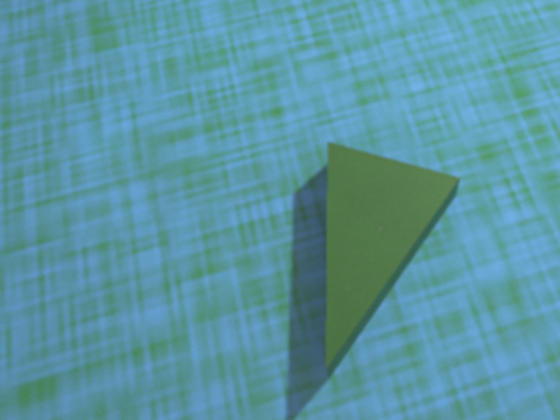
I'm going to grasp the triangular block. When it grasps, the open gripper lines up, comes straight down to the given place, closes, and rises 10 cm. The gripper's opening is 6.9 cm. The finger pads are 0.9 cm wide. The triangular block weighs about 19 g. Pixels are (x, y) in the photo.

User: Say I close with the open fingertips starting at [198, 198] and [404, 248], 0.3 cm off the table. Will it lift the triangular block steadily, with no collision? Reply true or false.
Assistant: false
